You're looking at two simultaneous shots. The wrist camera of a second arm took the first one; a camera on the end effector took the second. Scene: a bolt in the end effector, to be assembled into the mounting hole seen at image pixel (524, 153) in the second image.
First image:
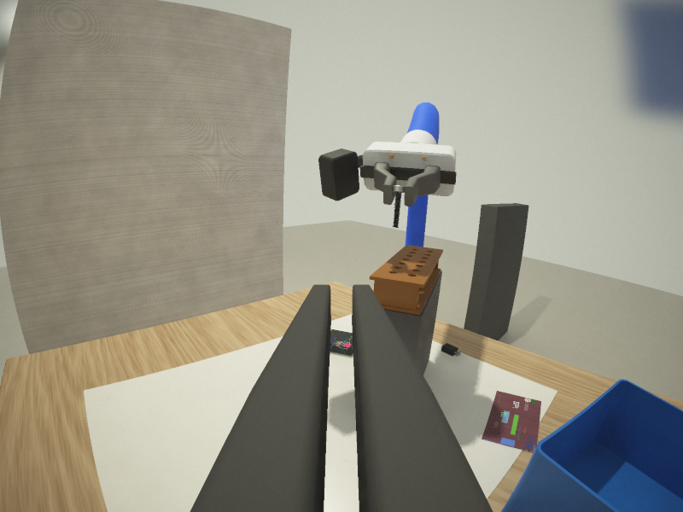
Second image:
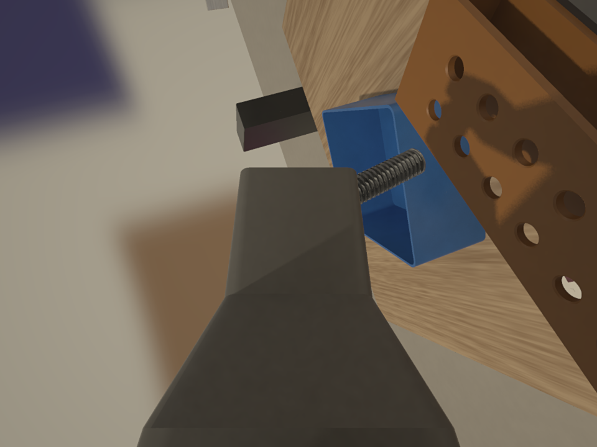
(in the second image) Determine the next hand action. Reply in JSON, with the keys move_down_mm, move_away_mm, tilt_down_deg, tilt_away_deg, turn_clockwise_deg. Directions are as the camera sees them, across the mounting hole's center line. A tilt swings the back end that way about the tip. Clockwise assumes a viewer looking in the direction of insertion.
{"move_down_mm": 6.0, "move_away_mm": 6.1, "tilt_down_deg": -8, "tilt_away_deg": 5, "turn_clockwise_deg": 0}
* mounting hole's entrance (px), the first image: x=402, y=263
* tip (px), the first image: x=395, y=227
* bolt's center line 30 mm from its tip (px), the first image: x=398, y=193
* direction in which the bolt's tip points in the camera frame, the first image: [-0.09, 0.99, 0.10]
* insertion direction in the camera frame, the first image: [-0.04, 0.97, 0.25]
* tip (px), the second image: x=416, y=160
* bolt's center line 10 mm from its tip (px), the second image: x=378, y=179
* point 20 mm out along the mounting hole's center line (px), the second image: x=455, y=176
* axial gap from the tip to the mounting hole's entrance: 32.2 mm
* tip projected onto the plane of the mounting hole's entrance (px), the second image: x=538, y=122
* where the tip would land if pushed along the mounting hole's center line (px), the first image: x=392, y=262
